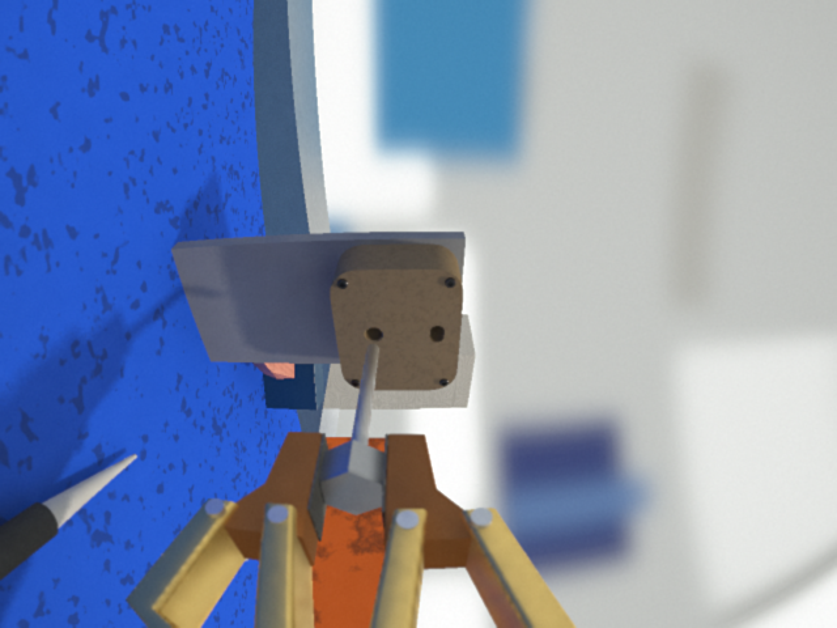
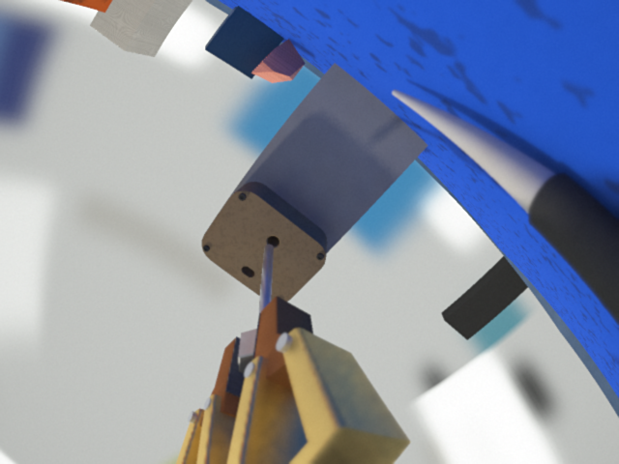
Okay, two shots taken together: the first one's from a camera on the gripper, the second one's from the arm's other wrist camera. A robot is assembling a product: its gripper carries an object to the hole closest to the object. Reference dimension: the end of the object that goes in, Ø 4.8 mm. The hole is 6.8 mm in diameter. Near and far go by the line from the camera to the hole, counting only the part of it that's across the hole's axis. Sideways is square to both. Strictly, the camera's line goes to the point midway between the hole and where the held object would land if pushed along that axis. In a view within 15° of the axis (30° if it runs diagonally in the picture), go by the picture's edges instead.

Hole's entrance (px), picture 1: [373, 334]
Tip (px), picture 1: [373, 349]
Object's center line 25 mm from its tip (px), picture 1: [367, 386]
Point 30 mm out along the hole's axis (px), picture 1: [368, 389]
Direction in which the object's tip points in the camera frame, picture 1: [-0.03, -0.42, 0.91]
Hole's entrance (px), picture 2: [273, 241]
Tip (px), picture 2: [268, 248]
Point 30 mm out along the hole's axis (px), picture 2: [260, 269]
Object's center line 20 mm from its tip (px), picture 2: [267, 272]
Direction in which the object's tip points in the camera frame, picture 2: [-0.08, -0.50, 0.86]
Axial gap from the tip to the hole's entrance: 8.2 mm
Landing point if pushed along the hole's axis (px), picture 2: [272, 241]
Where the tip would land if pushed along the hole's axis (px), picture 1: [374, 335]
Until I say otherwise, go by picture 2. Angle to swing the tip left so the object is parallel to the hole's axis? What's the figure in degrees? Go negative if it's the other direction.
-11.2
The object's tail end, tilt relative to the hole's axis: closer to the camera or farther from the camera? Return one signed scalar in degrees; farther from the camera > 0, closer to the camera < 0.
2.6
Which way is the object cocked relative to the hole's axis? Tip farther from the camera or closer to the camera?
Closer
